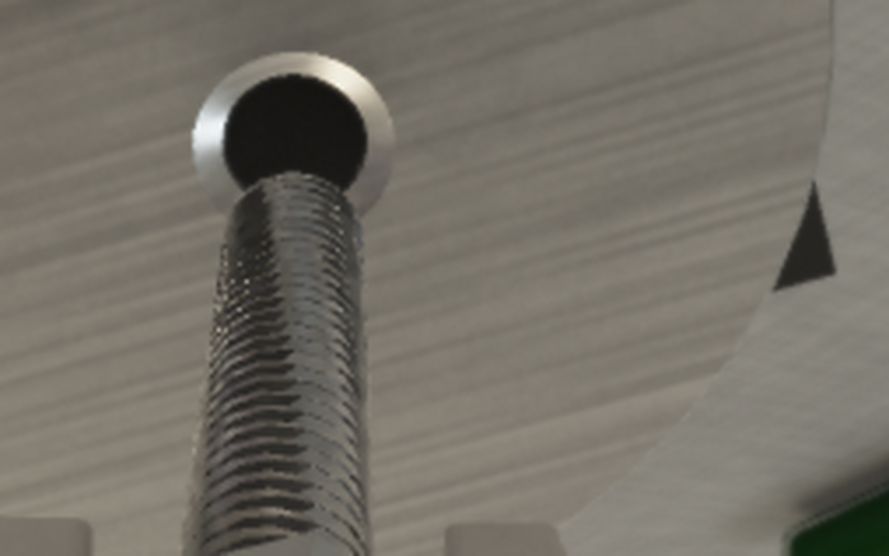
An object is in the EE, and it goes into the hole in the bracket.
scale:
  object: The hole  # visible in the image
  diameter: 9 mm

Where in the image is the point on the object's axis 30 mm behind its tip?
(278, 516)
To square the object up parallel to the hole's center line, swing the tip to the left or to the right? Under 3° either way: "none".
none
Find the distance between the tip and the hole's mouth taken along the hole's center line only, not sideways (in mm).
10.4 mm
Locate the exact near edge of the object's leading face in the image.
(294, 172)
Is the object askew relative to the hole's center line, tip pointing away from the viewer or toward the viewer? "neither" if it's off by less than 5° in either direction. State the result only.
neither
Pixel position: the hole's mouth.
(294, 148)
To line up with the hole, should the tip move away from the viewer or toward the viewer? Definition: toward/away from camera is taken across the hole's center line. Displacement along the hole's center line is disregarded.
toward
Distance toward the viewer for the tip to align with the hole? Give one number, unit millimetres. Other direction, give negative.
1.3
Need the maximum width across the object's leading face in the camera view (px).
136 px
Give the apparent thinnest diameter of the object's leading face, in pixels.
125 px
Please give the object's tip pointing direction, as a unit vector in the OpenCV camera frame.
[0.01, -0.33, 0.94]
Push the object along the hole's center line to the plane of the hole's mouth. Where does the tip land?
(294, 168)
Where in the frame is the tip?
(294, 235)
